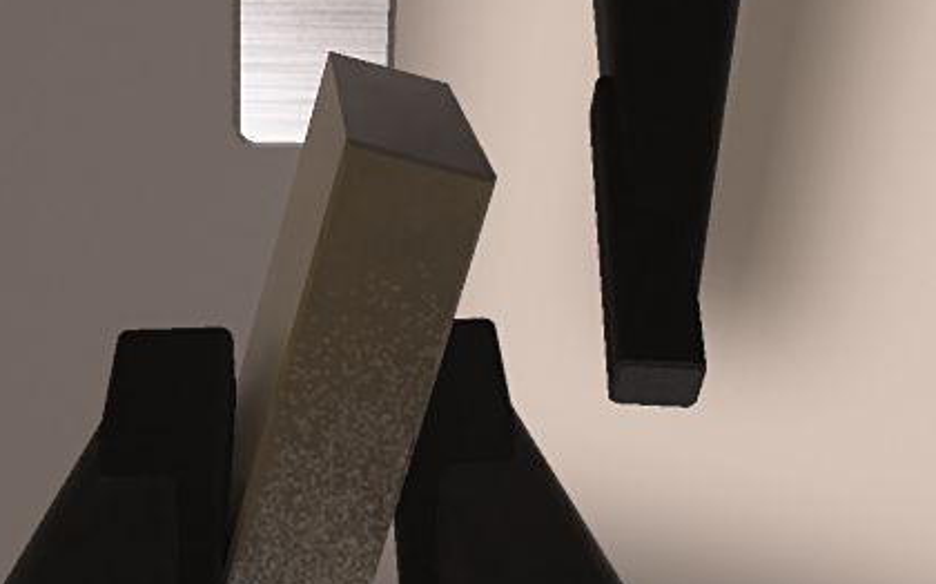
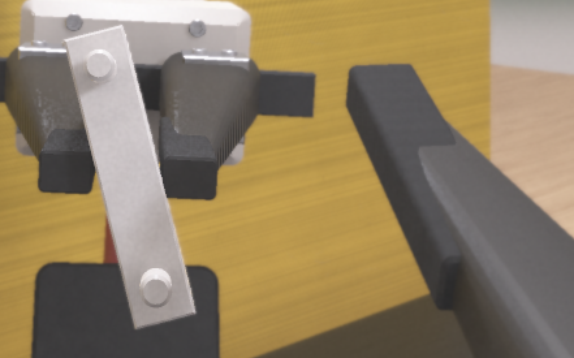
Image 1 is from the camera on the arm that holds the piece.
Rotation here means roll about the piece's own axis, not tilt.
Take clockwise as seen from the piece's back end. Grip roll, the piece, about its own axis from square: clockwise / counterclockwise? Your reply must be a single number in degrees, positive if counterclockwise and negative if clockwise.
-17
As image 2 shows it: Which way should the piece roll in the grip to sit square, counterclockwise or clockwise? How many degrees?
clockwise, 17°
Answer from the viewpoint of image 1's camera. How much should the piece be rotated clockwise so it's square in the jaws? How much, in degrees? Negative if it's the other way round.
-17
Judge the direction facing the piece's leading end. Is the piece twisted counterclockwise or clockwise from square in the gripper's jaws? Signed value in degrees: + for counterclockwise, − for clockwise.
17
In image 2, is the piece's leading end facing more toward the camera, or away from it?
toward
